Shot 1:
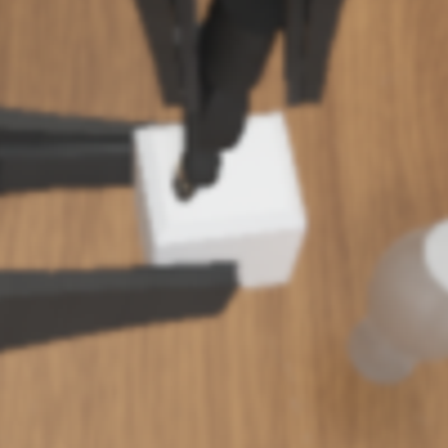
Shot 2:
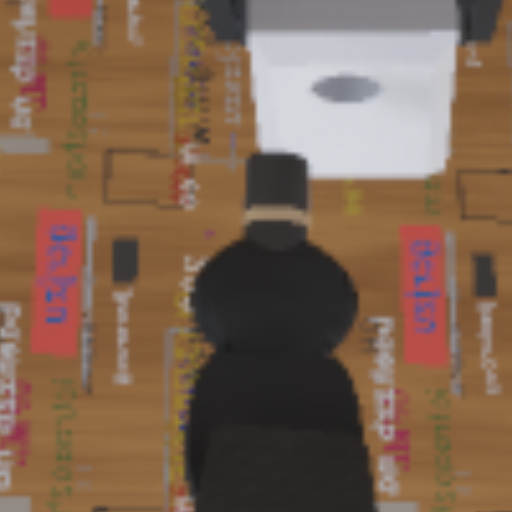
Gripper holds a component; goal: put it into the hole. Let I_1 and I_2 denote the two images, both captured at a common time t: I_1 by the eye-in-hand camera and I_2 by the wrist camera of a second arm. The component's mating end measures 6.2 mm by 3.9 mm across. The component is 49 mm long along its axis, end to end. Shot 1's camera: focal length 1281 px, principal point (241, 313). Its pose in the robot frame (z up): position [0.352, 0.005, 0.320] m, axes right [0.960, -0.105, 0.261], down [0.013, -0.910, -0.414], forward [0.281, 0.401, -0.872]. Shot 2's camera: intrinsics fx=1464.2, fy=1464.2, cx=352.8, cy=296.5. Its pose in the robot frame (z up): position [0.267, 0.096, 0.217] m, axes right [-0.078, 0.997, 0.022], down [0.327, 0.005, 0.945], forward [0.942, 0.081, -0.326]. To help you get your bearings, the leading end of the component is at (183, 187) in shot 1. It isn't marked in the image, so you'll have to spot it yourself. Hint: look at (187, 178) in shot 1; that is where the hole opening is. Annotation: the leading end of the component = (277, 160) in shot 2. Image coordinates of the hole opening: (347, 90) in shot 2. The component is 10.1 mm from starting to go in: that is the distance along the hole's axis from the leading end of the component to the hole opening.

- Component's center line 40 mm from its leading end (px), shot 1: (238, 30)
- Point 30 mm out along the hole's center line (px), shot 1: (199, 75)
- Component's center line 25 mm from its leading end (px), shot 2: (272, 404)
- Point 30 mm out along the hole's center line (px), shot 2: (346, 352)
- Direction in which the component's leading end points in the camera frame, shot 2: [0.00, -0.93, 0.38]
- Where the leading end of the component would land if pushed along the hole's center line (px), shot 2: (280, 77)
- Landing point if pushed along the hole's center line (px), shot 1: (179, 217)

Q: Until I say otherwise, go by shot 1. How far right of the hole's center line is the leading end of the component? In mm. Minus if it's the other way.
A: -0.4

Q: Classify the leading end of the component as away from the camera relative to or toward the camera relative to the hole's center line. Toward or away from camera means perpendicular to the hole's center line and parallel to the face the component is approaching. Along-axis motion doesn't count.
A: Toward

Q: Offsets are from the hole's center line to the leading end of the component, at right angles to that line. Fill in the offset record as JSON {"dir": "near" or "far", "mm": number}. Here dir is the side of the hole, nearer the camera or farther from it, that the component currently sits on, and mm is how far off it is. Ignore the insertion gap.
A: {"dir": "near", "mm": 7.1}

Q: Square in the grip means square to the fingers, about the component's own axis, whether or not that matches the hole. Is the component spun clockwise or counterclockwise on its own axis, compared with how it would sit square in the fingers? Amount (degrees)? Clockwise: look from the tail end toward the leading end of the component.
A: Counterclockwise, 0.3°

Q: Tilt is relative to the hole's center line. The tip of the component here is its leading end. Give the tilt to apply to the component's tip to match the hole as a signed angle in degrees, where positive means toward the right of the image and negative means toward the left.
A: +6.5°

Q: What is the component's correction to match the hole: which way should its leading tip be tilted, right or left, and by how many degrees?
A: Right, 6.5 degrees

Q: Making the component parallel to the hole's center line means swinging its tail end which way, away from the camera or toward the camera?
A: Toward

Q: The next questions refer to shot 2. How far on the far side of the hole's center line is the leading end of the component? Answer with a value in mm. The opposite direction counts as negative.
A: -2.0

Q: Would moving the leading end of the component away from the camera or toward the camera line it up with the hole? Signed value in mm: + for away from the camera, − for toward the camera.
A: 2.0

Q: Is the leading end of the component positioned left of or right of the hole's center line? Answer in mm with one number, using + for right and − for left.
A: -6.8

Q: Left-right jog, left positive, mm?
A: -6.8 mm
